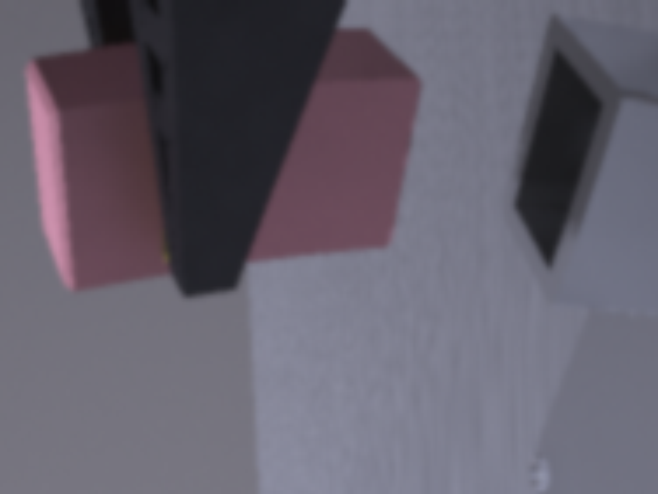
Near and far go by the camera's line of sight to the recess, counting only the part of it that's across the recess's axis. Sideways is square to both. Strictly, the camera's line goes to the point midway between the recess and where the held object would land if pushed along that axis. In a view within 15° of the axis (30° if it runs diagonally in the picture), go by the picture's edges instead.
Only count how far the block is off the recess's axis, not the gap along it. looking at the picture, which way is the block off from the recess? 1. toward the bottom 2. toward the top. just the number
2

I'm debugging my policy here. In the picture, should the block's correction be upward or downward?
Downward

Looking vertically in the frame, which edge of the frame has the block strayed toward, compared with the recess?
The top edge

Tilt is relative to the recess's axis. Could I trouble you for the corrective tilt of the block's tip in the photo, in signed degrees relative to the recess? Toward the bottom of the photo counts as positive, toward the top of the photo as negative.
+5°

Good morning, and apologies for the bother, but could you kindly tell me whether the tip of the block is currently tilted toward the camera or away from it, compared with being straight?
Away

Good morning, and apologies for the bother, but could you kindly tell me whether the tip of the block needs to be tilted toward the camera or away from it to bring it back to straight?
Toward

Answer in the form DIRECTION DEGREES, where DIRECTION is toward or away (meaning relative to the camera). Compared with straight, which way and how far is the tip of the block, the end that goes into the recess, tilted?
away 9
